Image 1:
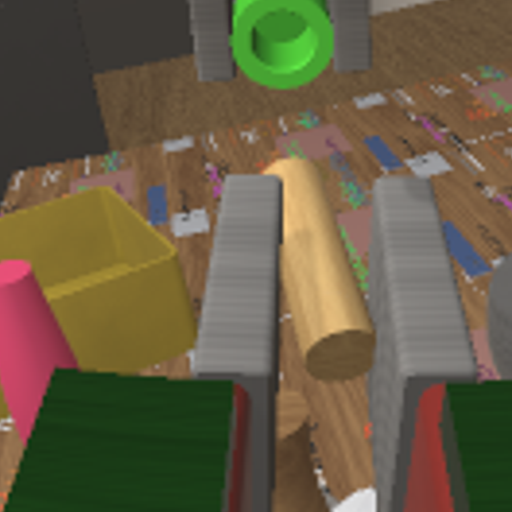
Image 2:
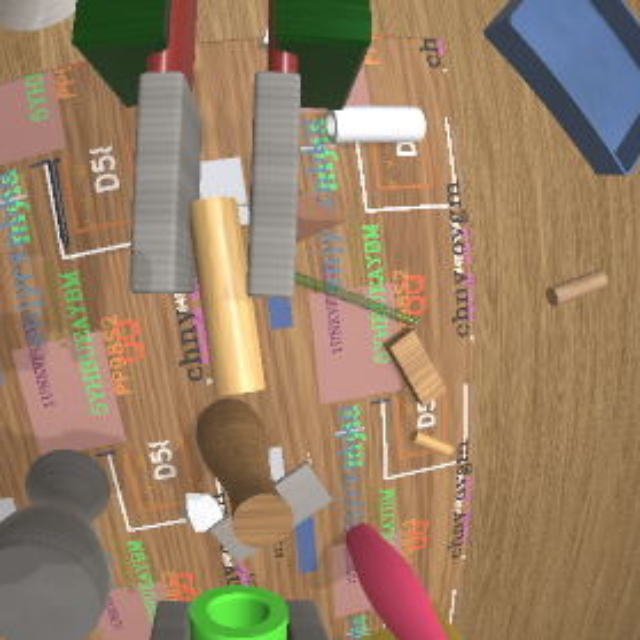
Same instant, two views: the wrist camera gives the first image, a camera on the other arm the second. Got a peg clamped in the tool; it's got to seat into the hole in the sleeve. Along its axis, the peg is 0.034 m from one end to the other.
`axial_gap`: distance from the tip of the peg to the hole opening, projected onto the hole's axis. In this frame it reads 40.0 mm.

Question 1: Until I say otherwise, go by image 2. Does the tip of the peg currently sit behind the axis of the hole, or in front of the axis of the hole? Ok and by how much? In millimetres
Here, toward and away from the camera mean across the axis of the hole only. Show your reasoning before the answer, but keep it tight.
Image 2: tip at (239,392), hole at (238,609)
Image 1: tip at (290,183), hole at (282,41)
Let g be the gap along the axis, d the offset away from image 2's camera, and s the offset to the right in image 2
s ≈ -0.1 mm
In image 2 it looks 37.0 mm out along the axis: 0.84 g + 0.54 d = 37.0
In image 1 it looks 20.4 mm out along the axis: 0.36 g + 0.93 d - 0.01 s = 20.4
Solving: g = 39.9 mm, d = 6.5 mm
Answer: behind, 6.5 mm

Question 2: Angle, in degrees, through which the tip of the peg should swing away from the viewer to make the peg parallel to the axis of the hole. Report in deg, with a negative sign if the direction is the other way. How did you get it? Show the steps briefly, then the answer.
If it were straight, the peg would be seen about 80° from end-on
It's seen about 88° from end-on
Its rear end leans 88 - 80 = 8° away from the viewer, so its tip points toward the viewer
Answer: 8
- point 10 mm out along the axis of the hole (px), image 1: (283,63)
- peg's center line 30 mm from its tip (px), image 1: (335,331)
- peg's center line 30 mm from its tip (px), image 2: (214,226)
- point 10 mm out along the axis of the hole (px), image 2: (239,563)
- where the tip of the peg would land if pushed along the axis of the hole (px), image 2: (238,592)
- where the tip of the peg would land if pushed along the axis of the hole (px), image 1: (284,73)
